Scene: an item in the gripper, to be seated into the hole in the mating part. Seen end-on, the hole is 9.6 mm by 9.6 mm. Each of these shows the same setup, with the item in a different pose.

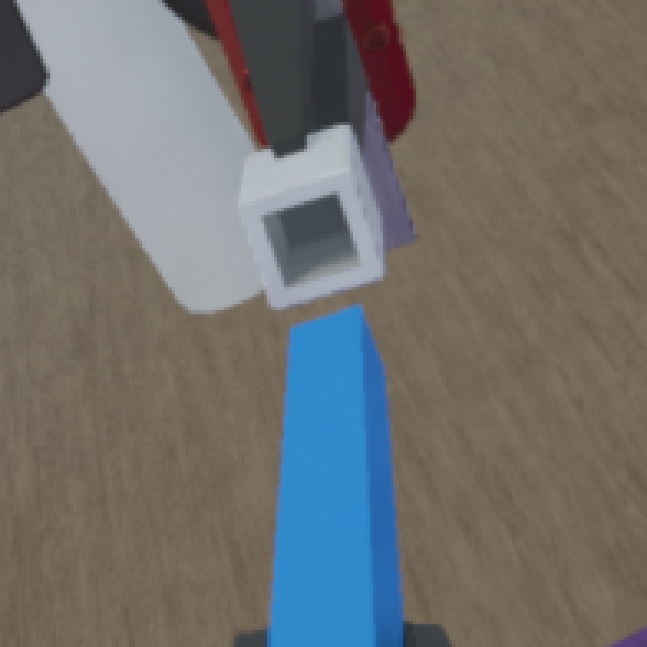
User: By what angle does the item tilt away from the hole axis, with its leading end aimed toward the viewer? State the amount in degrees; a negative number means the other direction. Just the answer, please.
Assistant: 0
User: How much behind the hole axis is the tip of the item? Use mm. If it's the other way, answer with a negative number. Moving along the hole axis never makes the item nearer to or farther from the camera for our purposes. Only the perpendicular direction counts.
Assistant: 10
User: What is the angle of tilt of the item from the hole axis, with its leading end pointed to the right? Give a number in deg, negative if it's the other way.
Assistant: 0
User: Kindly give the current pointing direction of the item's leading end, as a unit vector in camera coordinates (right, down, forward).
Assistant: [0.07, -0.32, 0.94]

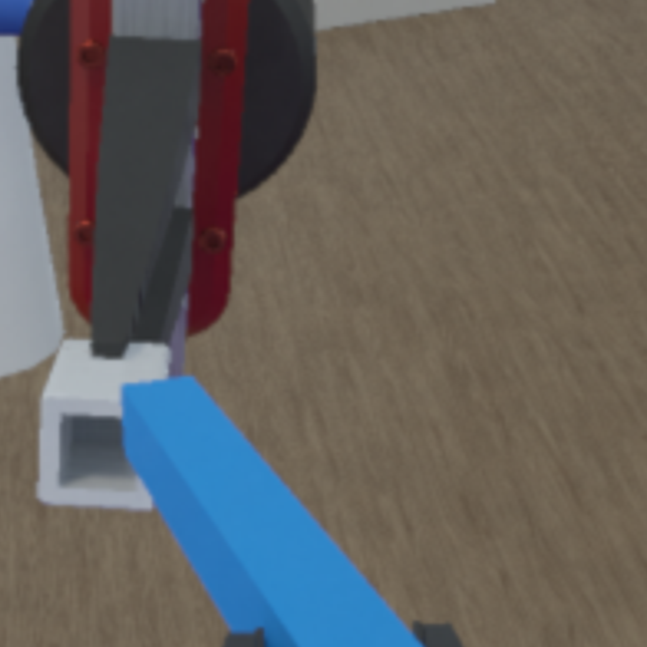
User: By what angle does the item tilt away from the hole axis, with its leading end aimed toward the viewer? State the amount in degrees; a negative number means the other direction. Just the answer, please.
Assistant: -6
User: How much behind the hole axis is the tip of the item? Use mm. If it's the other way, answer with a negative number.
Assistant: -9
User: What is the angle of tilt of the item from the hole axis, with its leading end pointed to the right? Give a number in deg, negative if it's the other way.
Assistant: -13
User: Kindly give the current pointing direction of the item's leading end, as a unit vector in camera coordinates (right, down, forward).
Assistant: [-0.21, -0.21, 0.96]

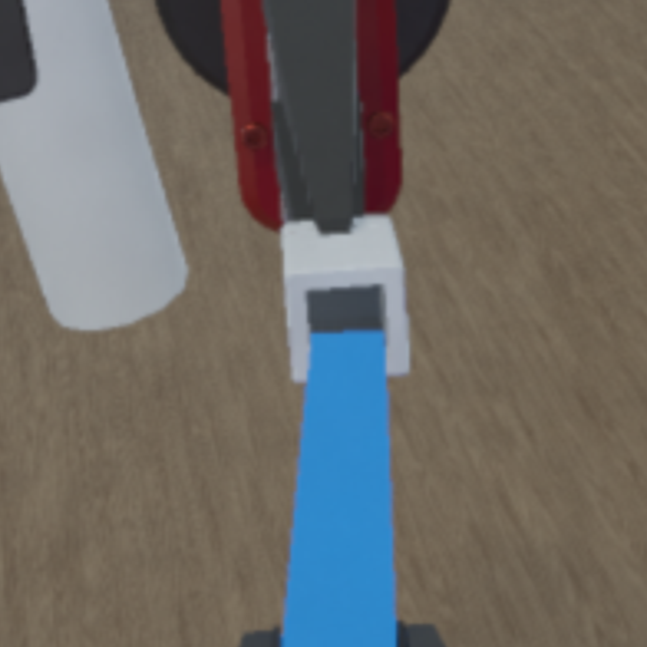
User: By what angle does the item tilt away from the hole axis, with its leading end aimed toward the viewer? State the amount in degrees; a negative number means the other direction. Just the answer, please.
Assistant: -1
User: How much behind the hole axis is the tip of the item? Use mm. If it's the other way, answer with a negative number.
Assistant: 1
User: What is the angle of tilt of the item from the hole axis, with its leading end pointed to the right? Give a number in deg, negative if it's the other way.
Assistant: 3
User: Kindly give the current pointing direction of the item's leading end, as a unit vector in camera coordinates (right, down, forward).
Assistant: [0.09, -0.29, 0.95]
